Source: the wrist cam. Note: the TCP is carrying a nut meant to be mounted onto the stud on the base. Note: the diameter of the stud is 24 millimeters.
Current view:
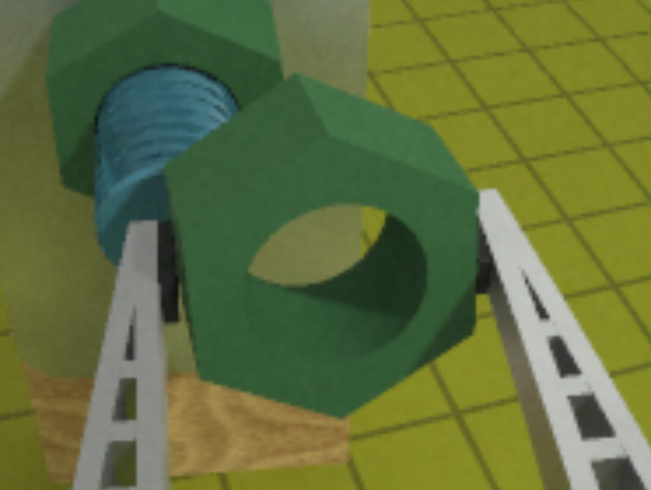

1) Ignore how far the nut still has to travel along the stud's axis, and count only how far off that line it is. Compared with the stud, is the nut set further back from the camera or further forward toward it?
Further forward
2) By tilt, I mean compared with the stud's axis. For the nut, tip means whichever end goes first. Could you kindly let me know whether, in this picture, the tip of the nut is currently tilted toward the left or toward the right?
The tip is tilted toward the left.
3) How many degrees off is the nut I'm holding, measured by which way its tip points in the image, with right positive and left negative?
-6.1°
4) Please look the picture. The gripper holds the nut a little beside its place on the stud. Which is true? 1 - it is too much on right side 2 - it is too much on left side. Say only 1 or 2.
1
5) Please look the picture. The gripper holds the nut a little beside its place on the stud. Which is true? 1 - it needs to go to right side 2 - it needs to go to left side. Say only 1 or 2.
2
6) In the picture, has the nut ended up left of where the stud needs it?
No
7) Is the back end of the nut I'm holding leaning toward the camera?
Yes.
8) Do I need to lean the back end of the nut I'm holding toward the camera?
No.
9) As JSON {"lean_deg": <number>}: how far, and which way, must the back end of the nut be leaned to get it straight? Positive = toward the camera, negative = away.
{"lean_deg": -9.3}
